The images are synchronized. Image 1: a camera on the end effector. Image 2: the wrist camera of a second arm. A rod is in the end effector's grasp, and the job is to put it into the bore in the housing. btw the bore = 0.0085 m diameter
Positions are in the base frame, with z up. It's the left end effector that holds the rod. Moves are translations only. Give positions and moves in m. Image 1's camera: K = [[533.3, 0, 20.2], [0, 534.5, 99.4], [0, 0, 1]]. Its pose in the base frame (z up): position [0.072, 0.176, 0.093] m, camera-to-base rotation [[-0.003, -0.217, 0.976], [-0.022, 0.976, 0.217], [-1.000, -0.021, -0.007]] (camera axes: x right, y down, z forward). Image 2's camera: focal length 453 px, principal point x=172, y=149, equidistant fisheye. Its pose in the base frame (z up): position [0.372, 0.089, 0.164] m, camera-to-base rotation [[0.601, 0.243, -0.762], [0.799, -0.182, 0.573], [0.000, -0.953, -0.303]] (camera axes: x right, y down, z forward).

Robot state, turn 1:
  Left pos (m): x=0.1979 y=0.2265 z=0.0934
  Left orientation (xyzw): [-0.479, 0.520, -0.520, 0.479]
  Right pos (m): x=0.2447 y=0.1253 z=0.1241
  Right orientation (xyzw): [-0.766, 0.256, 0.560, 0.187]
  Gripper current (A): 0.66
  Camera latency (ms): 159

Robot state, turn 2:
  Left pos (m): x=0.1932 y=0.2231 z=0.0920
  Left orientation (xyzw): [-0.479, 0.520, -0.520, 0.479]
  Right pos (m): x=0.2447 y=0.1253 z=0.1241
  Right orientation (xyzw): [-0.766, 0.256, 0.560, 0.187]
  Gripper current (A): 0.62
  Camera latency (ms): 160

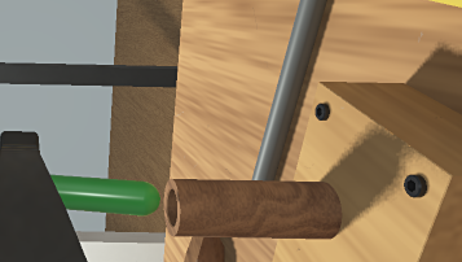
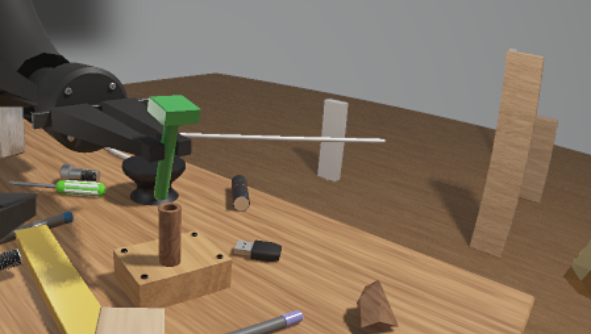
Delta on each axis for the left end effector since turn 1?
x=-0.0047 y=-0.0034 z=-0.0014
